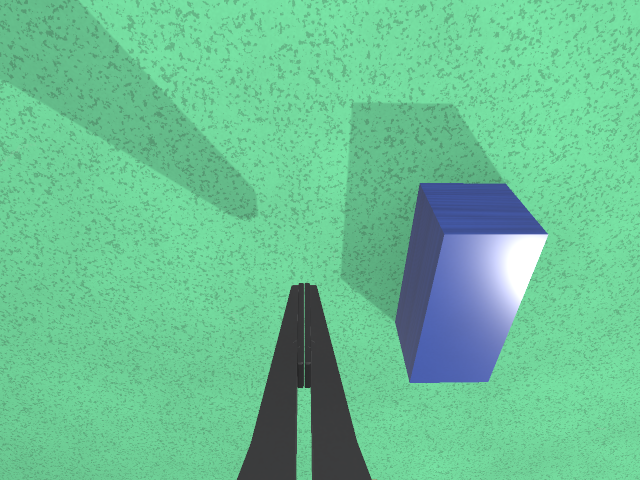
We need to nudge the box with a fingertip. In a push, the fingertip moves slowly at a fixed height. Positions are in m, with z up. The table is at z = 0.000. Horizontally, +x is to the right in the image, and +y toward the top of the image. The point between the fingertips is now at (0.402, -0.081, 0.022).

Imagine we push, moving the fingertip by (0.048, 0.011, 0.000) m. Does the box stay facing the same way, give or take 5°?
No
